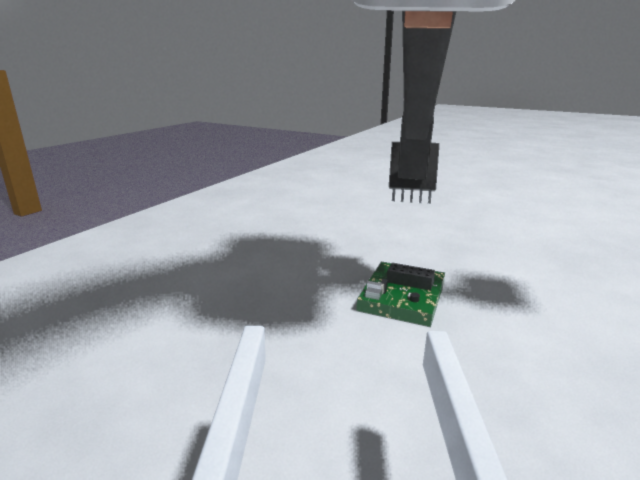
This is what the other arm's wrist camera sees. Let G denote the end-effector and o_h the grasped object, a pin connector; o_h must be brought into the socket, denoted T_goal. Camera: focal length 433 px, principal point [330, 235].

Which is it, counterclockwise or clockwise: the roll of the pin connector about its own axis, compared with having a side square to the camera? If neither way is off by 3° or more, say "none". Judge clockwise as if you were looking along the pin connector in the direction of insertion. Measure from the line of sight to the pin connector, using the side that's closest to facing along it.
none
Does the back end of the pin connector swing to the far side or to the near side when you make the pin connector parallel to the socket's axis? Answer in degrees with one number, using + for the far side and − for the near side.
-21
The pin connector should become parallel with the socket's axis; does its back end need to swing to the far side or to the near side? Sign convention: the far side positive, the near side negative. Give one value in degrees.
-21
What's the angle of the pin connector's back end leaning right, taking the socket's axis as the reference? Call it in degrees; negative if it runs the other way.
-1
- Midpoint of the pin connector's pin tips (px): [411, 202]
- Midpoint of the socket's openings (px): [411, 270]
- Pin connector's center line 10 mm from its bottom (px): [412, 185]
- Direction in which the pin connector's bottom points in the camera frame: [-0.07, 1.00, 0.04]
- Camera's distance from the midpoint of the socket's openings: 26.9 cm
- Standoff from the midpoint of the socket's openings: 43 mm
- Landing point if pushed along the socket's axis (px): [405, 269]
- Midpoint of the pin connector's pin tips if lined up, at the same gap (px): [417, 203]
